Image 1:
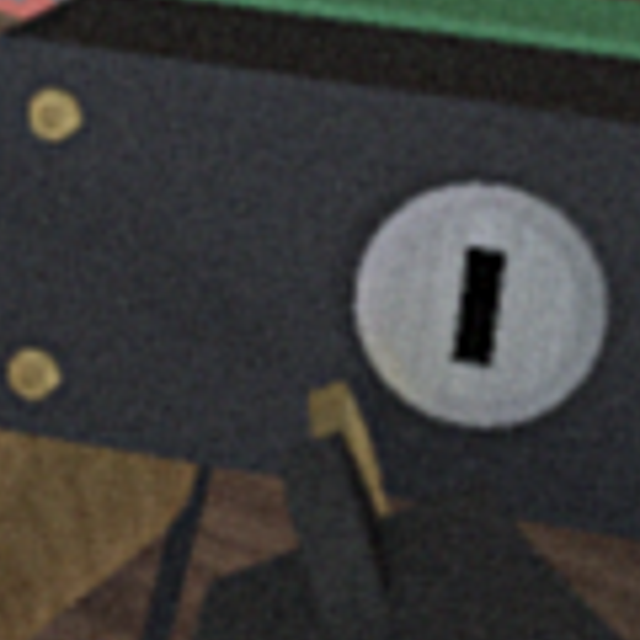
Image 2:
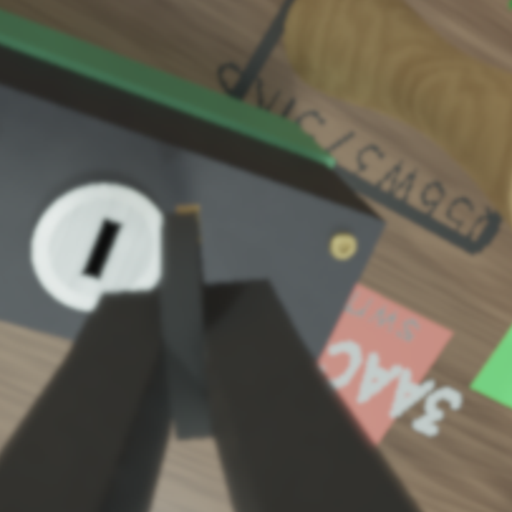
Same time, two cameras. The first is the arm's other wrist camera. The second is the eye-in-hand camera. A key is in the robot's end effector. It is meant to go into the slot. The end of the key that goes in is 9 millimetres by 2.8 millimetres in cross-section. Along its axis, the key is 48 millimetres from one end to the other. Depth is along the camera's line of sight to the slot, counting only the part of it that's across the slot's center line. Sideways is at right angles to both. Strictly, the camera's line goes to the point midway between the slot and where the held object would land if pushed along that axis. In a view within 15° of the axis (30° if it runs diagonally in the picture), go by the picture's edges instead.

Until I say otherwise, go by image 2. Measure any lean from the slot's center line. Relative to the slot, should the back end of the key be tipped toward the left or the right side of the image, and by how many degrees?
Toward the right side, 10.1 degrees
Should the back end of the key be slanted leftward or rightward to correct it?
It should be slanted rightward.
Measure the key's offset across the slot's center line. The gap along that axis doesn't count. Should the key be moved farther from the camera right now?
Yes
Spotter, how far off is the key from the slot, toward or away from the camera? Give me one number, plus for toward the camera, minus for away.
+1.0 mm
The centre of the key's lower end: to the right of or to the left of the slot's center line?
right
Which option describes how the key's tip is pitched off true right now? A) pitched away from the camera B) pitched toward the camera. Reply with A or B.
A
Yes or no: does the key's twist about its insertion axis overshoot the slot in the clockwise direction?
No
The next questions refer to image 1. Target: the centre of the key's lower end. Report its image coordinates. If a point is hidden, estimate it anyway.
(344, 428)
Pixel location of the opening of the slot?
(479, 306)
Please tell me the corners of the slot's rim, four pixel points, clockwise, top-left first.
(466, 244), (508, 250), (492, 368), (450, 362)
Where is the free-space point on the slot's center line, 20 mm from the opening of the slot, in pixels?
(446, 386)
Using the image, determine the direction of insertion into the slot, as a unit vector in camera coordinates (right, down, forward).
[0.22, -0.23, 0.95]
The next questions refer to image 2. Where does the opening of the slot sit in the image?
(101, 249)
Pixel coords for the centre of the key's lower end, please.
(189, 215)
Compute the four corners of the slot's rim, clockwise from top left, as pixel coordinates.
(103, 216), (124, 222), (100, 281), (79, 275)
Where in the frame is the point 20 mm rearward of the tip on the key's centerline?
(188, 267)
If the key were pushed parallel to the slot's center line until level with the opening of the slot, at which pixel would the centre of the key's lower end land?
(183, 204)
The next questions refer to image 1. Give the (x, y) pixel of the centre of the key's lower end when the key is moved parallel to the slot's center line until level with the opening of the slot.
(353, 410)
